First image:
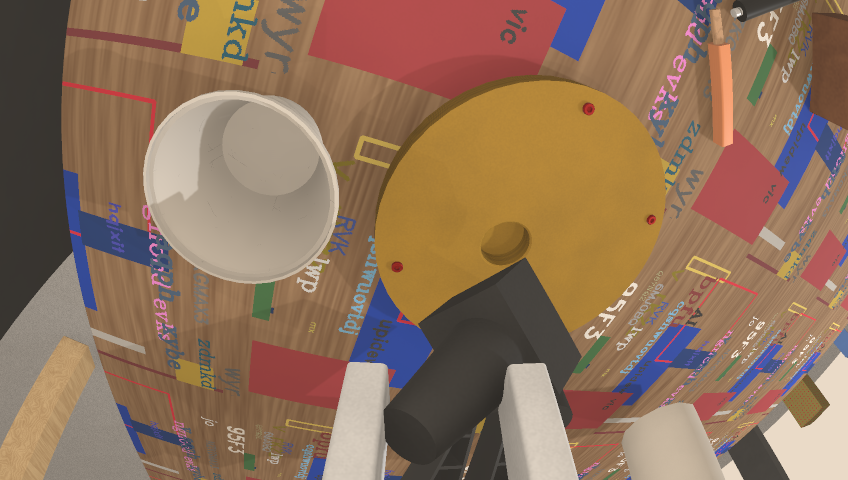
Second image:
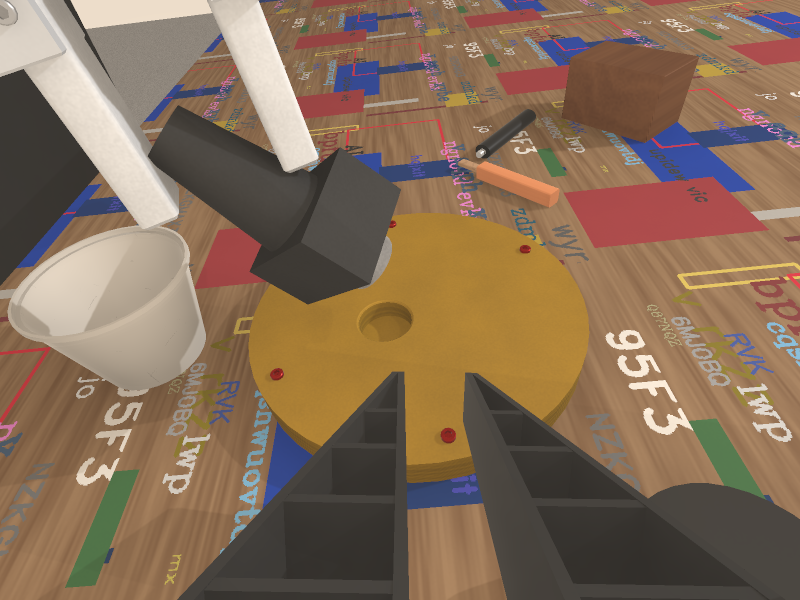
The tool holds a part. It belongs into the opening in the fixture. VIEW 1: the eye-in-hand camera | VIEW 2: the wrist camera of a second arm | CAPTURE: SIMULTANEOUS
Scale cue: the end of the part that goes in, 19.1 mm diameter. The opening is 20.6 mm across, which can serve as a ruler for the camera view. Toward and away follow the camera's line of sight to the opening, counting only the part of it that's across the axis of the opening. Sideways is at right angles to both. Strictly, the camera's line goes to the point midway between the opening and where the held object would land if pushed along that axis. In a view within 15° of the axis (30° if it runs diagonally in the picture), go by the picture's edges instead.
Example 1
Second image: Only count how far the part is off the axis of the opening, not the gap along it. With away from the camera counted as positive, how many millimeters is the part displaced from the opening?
-6.9 mm

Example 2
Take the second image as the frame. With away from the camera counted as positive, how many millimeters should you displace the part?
6.9 mm

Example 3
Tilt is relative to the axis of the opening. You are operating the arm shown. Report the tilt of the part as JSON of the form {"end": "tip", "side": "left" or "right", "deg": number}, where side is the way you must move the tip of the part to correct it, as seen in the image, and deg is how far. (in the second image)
{"end": "tip", "side": "left", "deg": 42}

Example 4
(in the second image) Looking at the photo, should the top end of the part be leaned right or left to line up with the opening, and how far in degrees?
Right, 42°
